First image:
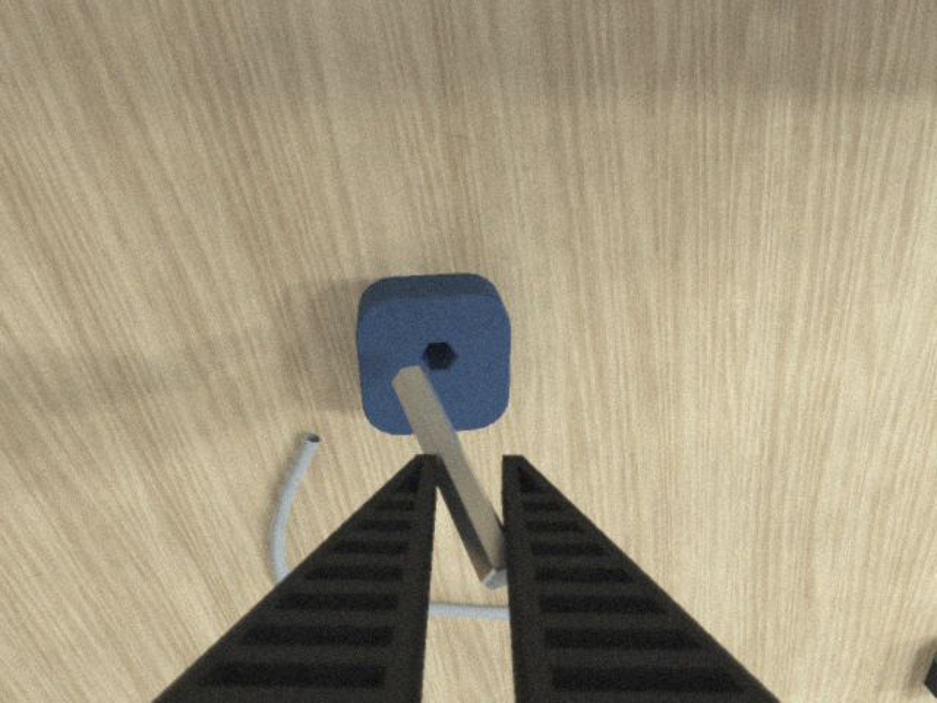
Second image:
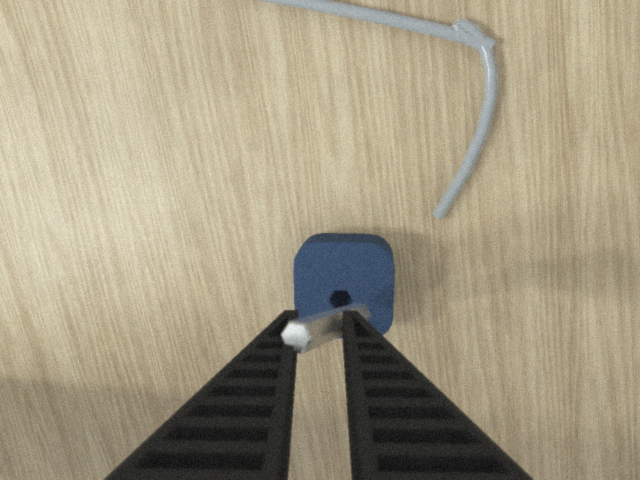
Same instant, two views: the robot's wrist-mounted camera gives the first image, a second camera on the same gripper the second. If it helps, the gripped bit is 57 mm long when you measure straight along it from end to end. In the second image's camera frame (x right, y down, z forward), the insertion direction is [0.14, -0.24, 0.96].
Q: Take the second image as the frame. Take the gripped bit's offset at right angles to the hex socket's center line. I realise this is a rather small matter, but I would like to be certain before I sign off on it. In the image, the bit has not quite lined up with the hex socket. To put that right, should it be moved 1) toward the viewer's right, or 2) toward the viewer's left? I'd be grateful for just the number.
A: 2

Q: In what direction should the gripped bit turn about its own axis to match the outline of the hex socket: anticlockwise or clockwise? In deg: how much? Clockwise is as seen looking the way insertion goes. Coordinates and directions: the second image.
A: 1 deg anticlockwise

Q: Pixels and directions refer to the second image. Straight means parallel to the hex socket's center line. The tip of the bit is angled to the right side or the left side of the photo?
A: It is angled to the right side.

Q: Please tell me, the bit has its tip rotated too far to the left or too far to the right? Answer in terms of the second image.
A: Too far to the right.

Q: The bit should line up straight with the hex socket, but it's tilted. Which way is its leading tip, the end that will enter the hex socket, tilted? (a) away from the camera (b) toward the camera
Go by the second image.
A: a
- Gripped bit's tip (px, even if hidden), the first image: (408, 377)
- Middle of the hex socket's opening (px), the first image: (438, 357)
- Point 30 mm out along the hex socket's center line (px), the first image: (449, 419)
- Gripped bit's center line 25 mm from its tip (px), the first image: (444, 452)
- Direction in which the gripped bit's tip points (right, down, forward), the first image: [-0.36, -0.64, 0.68]
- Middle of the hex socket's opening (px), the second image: (340, 300)
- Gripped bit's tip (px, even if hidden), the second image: (360, 313)
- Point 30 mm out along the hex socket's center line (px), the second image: (333, 332)
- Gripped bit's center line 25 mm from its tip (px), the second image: (337, 322)
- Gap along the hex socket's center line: 11 mm
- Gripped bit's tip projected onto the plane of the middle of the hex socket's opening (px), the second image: (361, 303)
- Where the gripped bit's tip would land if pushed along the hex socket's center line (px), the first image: (407, 356)
